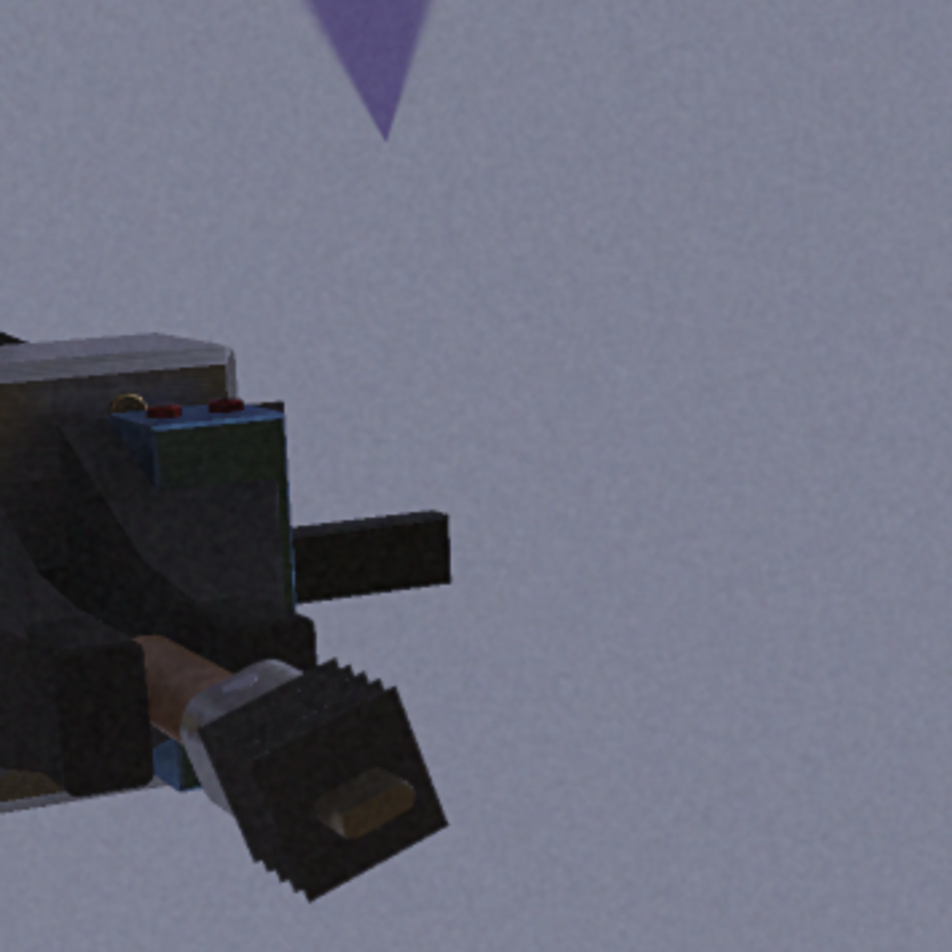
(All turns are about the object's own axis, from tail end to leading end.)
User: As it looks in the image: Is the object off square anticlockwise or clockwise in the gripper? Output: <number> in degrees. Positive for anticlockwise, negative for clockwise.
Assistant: +19

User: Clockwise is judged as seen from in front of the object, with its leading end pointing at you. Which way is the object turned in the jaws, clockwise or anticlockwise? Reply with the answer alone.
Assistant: Anticlockwise

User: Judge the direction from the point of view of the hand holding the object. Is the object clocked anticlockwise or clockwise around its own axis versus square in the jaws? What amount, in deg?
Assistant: 19° clockwise
